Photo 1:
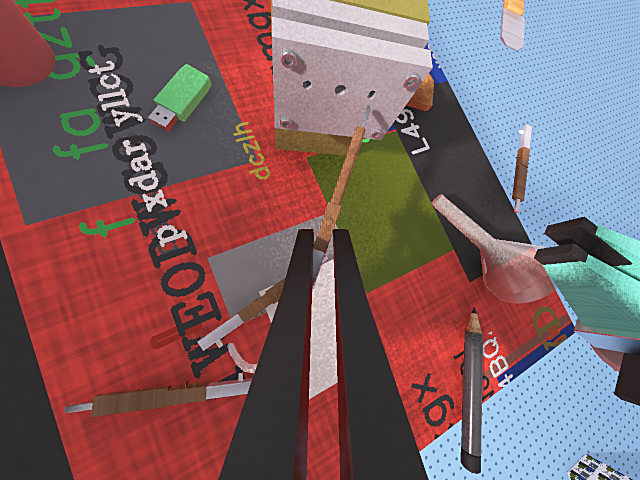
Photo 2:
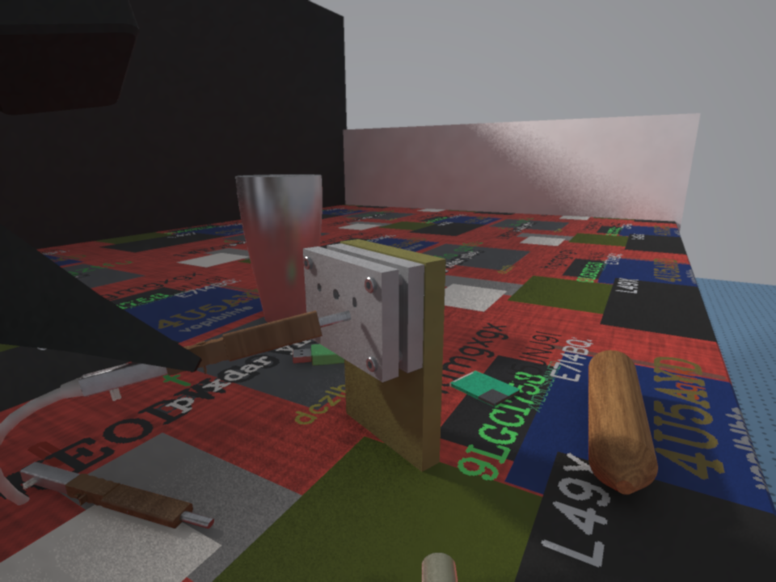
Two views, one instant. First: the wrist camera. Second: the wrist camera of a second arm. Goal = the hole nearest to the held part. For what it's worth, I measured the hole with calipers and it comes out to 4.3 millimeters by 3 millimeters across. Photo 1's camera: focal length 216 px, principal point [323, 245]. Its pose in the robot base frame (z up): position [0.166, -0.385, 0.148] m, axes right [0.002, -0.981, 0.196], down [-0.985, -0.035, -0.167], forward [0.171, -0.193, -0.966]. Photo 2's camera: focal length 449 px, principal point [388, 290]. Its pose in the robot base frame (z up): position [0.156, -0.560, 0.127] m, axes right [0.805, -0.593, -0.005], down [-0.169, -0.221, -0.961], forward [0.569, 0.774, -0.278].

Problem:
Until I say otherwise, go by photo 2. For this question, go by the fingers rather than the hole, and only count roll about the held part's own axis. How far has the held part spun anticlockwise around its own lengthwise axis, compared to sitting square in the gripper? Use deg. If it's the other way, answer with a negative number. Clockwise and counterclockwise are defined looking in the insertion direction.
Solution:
1
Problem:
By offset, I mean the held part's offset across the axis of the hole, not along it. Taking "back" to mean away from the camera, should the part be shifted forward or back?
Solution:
forward
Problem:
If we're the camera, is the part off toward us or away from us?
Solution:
away from us
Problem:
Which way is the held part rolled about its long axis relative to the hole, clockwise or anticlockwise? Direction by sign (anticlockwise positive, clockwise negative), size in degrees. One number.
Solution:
11
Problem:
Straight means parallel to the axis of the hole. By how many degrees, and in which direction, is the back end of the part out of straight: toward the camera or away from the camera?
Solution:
21°, away from the camera
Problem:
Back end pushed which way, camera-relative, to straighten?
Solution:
Toward the camera.
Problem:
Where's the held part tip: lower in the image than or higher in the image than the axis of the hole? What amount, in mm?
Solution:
lower, 4.3 mm
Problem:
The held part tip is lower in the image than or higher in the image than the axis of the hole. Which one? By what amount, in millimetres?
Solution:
lower, 4.3 mm
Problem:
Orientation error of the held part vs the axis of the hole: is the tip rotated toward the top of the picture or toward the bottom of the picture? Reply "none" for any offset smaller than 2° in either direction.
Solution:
none
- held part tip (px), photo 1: [368, 108]
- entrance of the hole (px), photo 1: [371, 95]
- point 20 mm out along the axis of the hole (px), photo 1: [374, 138]
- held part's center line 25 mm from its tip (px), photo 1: [350, 160]
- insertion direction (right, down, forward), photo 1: [-0.02, -0.99, 0.17]
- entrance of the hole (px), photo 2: [354, 302]
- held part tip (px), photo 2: [349, 314]
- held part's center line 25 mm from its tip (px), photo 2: [284, 332]
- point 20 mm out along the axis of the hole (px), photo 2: [307, 312]
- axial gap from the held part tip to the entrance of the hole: 2.4 mm
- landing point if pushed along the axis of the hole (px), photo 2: [355, 313]
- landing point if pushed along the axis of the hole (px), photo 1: [367, 103]
